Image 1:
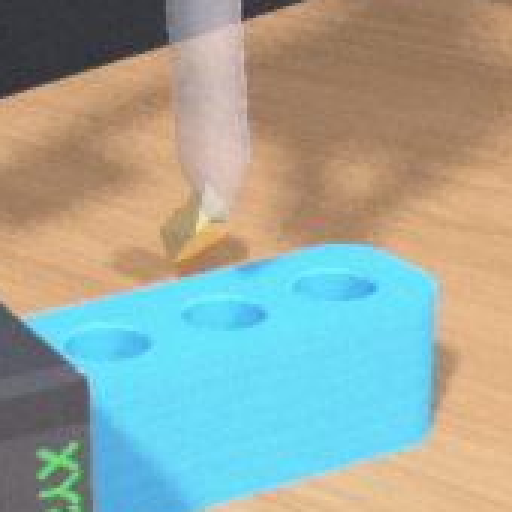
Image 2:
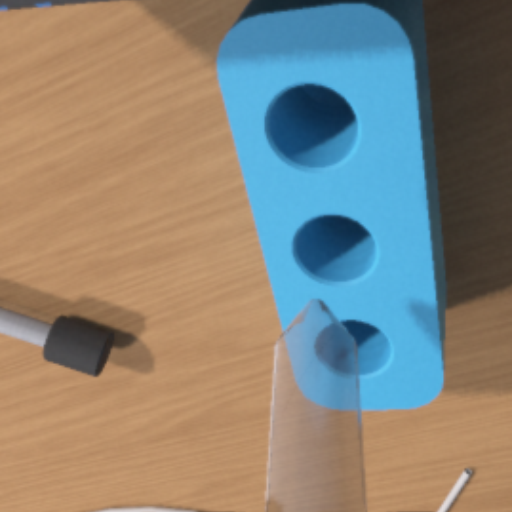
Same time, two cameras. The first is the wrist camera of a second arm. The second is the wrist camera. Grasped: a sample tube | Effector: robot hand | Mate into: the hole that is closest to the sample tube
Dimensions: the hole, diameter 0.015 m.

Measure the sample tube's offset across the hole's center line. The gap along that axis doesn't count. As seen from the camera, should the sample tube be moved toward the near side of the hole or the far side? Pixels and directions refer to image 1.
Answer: far

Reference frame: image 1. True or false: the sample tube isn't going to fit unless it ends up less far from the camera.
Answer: False

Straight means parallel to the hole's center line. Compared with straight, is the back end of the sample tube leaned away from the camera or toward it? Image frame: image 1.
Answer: Away from the camera

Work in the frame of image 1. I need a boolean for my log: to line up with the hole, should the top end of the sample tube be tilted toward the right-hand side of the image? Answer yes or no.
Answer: yes

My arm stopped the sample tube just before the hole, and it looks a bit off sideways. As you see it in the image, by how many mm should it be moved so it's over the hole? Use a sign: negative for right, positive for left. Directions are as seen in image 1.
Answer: -1.1 mm

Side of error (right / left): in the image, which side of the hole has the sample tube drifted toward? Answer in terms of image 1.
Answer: Left
